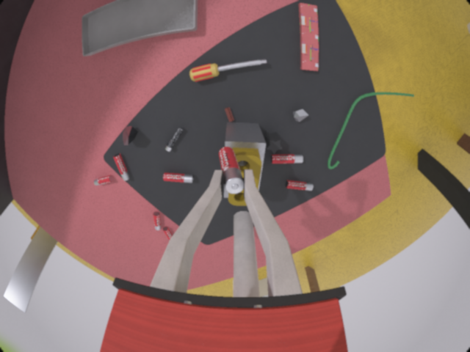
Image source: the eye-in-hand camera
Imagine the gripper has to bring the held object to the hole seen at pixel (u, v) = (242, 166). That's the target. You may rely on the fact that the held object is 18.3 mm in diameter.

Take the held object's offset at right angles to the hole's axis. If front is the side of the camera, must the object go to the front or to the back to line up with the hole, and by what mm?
To the back, 28 mm.

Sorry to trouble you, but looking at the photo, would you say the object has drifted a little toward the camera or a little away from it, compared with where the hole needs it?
toward

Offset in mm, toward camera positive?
28 mm

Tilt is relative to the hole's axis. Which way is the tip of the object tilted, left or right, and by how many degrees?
Left, 9 degrees

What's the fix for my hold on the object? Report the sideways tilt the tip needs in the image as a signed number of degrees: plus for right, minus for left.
9°

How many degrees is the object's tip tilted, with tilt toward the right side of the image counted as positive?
-9°

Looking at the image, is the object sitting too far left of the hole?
Yes

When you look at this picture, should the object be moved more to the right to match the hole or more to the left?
right
